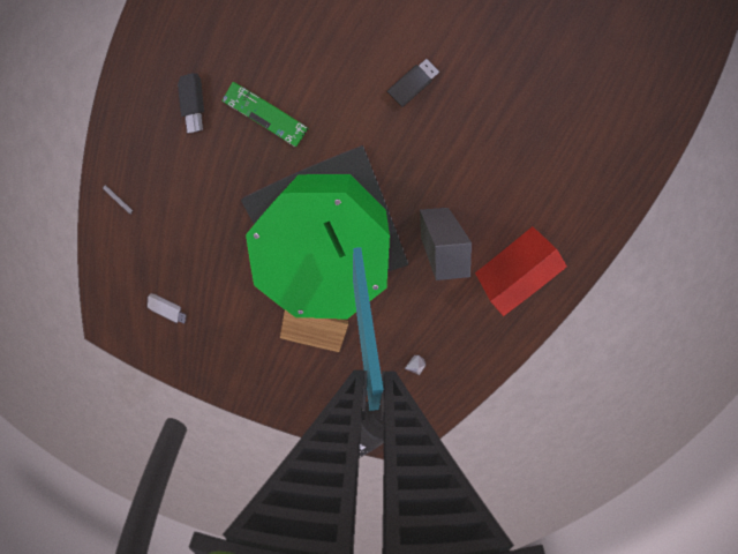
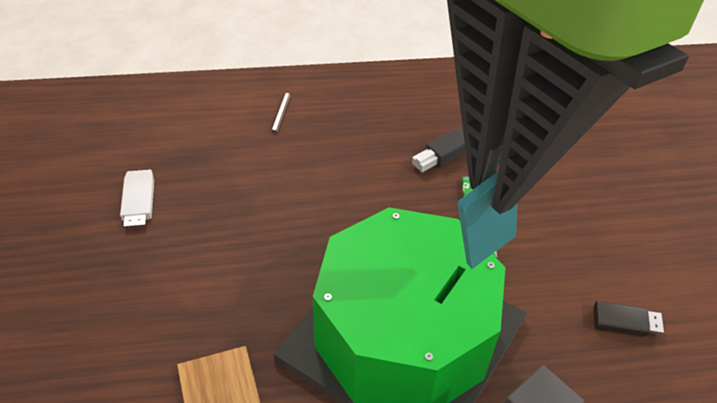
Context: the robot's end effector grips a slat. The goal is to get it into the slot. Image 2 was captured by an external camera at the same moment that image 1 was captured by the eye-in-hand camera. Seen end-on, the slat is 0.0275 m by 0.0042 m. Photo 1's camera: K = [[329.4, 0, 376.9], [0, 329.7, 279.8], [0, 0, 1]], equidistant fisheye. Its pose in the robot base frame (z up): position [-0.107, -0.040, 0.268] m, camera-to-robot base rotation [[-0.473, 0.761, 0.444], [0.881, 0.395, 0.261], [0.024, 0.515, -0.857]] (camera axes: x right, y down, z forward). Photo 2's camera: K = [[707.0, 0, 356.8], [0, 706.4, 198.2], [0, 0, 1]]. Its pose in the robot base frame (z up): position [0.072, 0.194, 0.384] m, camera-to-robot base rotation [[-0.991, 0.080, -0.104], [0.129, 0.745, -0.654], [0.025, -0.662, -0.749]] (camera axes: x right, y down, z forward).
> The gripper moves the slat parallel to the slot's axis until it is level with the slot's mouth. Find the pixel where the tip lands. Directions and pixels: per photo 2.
x=477, y=301
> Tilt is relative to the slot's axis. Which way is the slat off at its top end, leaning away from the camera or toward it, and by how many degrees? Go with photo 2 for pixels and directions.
Toward the camera, 20.3°
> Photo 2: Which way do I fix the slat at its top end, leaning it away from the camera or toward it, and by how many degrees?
Away from the camera, 20.3°
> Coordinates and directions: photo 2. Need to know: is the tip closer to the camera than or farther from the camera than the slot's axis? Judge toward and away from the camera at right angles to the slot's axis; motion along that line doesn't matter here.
Closer
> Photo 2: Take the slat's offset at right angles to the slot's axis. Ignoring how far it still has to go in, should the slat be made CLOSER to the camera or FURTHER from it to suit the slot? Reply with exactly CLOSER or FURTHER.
FURTHER
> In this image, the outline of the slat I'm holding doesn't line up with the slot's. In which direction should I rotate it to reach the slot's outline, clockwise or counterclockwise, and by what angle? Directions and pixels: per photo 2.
Counterclockwise, 22.4°.
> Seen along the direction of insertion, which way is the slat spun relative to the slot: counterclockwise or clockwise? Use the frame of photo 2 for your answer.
It's spun clockwise.
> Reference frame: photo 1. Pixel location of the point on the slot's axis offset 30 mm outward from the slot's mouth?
x=330, y=260
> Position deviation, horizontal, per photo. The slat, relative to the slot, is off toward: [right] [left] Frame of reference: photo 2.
Right
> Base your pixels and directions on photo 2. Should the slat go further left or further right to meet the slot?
left
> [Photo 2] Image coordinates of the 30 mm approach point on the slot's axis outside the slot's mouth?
x=457, y=251
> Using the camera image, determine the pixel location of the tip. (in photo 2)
x=491, y=249
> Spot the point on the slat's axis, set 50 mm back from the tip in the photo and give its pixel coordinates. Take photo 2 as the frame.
x=489, y=210
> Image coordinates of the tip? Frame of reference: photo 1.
x=356, y=265
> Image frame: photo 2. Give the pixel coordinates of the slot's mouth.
x=450, y=284
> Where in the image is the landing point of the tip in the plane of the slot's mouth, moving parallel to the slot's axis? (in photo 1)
x=358, y=232
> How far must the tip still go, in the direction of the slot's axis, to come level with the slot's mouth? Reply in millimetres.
45.8 mm
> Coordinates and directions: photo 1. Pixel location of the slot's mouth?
x=334, y=239
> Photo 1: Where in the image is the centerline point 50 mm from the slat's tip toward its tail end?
x=367, y=346
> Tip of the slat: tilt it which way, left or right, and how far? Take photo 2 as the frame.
6.6° to the left
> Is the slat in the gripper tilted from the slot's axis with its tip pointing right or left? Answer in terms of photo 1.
Left
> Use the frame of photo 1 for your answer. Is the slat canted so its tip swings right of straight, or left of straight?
Left
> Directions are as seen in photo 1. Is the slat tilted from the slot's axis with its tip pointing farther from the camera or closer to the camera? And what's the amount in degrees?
Closer, 18.8 degrees
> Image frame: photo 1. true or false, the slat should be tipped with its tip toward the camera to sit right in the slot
false
